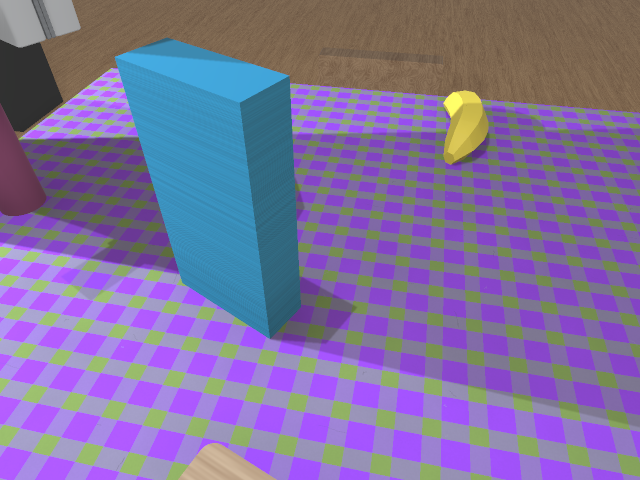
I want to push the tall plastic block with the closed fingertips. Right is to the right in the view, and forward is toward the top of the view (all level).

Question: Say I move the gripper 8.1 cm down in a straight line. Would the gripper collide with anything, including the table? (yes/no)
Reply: no
